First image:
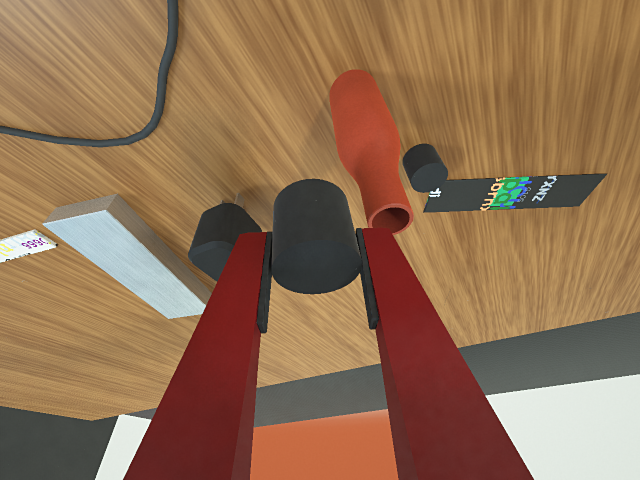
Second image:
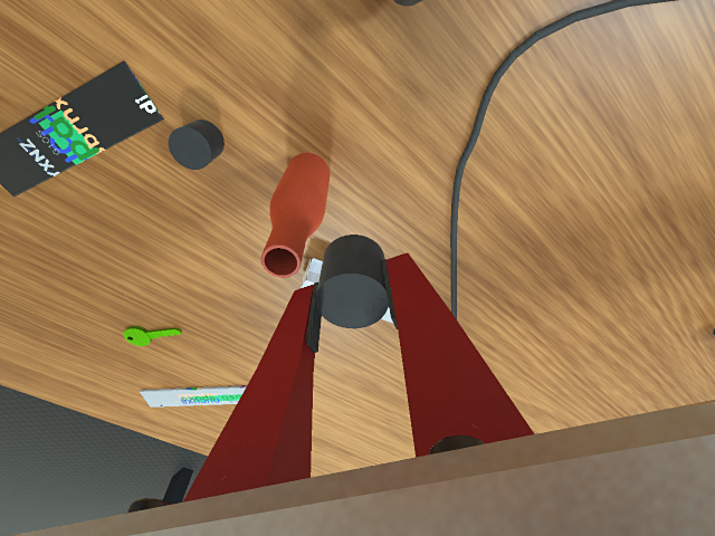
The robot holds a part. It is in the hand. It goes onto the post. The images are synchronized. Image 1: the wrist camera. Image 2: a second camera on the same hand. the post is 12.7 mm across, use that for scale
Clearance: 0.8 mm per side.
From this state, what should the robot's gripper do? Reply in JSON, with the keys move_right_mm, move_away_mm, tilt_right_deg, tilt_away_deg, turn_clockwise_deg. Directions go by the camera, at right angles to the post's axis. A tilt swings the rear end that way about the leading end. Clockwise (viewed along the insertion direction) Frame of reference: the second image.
{"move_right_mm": -22.5, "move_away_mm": 5.6, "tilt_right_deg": 2, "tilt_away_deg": -2, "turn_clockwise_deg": 0}
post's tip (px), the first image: (390, 221)
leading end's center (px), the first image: (310, 208)
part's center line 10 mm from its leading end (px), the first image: (313, 237)
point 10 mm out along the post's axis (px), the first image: (398, 248)
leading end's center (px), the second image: (354, 260)
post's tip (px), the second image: (280, 262)
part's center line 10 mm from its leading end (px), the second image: (353, 280)
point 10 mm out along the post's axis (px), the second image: (274, 281)
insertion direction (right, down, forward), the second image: [0.00, -0.56, 0.83]
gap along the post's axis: 0.17 cm
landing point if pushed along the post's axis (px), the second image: (353, 257)
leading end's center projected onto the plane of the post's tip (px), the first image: (310, 204)
